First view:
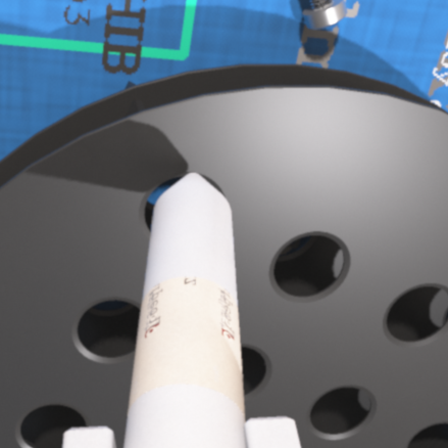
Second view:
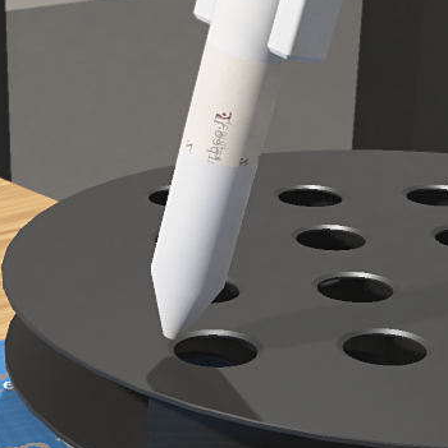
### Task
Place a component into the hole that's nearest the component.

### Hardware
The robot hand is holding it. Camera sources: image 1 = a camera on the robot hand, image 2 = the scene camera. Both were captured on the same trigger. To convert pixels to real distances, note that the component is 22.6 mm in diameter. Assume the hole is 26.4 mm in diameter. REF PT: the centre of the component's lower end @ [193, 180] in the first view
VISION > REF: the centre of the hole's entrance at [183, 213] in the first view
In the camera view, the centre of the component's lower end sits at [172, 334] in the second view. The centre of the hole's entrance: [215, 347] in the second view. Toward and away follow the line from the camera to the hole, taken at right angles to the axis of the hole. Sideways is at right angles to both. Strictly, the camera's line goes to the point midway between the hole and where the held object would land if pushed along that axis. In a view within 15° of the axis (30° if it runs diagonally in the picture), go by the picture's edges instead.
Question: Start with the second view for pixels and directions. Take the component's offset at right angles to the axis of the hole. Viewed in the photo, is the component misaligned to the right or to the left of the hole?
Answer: Left

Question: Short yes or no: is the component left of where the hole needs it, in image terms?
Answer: Yes

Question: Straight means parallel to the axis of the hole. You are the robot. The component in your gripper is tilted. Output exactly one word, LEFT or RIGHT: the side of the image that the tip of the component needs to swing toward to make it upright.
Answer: RIGHT

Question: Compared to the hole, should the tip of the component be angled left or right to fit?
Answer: Right.

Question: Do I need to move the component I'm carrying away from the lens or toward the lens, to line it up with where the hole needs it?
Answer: I need to move it away from the lens.

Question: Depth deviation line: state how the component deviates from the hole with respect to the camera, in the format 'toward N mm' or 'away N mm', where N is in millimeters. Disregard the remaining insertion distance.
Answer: toward 6.6 mm

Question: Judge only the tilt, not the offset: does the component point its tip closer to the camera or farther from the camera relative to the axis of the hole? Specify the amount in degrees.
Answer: 5° farther

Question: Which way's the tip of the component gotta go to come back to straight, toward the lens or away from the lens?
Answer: Toward
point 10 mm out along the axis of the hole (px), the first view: [188, 227]
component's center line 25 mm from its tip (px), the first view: [191, 225]
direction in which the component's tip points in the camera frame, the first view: [0.09, -0.55, 0.83]
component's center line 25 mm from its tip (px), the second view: [191, 262]
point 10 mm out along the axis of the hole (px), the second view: [216, 318]
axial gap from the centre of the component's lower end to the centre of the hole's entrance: 6.7 mm
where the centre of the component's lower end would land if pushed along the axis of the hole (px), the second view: [172, 355]
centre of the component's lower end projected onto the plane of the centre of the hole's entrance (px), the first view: [189, 172]

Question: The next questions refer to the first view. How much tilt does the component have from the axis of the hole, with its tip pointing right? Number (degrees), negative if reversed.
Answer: 13

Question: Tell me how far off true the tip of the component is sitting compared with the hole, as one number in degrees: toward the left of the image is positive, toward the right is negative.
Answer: -13°
